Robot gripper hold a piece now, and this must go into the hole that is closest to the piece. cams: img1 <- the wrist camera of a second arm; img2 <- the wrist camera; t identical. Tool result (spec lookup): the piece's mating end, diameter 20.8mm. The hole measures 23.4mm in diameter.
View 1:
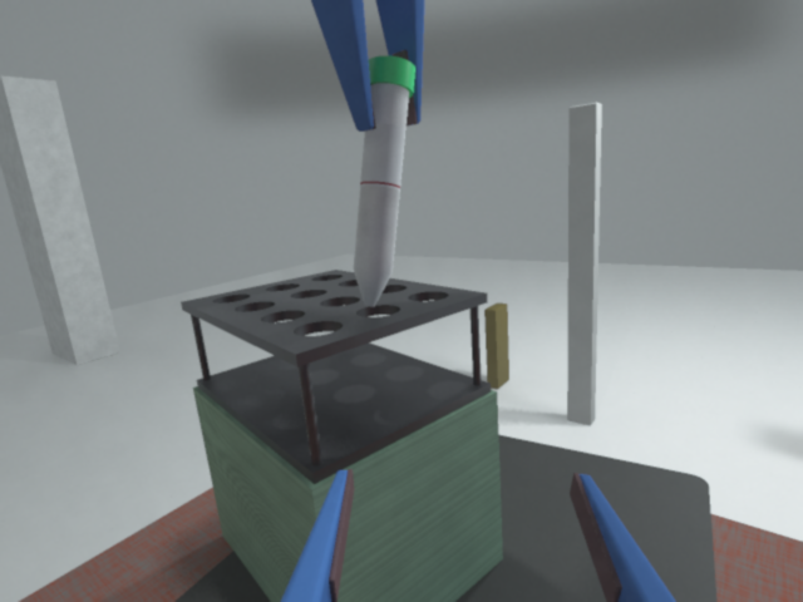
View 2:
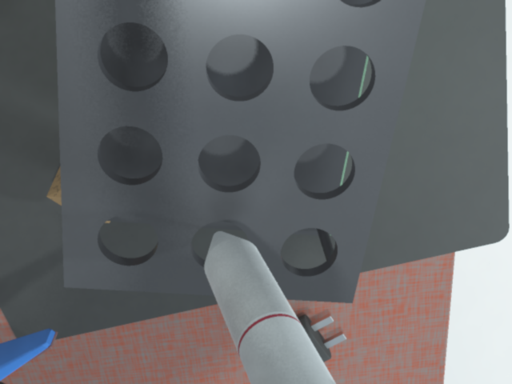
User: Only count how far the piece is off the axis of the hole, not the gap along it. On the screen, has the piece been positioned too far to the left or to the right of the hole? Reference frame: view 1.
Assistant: It has been positioned too far to the left.
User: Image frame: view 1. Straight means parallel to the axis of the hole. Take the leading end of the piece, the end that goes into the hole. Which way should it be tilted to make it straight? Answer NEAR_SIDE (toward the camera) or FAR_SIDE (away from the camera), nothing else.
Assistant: FAR_SIDE
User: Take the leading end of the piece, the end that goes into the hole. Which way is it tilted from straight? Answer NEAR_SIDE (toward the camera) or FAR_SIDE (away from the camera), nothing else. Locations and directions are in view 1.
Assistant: NEAR_SIDE
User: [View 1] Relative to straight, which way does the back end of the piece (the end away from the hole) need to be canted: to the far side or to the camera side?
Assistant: Camera side
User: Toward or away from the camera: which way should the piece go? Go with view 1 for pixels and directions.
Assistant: Toward the camera
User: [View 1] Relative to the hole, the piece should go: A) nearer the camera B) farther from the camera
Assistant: A
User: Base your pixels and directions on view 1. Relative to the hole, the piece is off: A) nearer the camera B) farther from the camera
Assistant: B
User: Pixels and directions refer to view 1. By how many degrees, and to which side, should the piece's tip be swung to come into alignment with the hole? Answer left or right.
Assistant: 11 degrees, right
